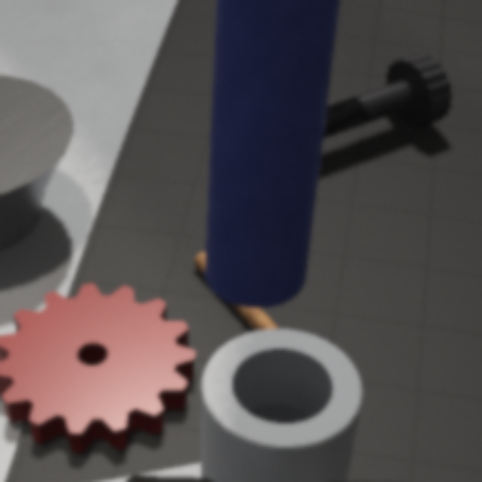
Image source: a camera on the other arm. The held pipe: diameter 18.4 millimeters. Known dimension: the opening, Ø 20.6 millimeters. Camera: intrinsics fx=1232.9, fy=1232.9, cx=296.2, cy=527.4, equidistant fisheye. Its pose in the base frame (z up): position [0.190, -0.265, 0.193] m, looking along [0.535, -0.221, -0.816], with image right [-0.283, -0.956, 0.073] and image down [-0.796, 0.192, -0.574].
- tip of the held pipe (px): (255, 272)
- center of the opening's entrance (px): (282, 385)
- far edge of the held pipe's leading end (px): (258, 239)
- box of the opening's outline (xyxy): [232, 348, 332, 423]
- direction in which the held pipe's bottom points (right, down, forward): [-0.08, 0.57, 0.82]
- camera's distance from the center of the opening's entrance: 25.0 cm
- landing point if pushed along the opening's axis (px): (247, 396)
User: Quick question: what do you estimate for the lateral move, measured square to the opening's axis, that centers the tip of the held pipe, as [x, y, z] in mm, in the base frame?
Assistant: [1.3, -7.7, 0.0]
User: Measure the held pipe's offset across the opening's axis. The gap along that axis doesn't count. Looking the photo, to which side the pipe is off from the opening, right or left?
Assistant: Left
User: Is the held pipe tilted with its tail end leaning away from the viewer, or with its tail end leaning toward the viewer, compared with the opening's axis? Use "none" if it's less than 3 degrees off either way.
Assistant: none
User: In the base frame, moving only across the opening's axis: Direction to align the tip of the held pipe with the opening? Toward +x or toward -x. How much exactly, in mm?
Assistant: +x, 1.3 mm
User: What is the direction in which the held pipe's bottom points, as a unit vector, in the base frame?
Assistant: [0.01, 0.01, -1.00]
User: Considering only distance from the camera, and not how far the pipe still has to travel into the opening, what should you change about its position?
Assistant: Move it farther from the camera
